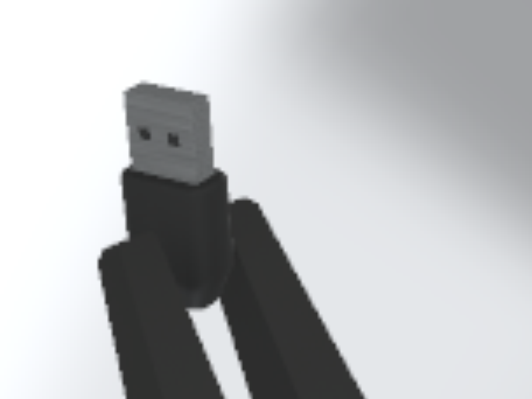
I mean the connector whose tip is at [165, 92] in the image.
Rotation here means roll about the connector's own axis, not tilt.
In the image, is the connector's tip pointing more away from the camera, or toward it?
Toward

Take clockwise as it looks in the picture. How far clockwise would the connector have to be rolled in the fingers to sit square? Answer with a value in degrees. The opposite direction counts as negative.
18
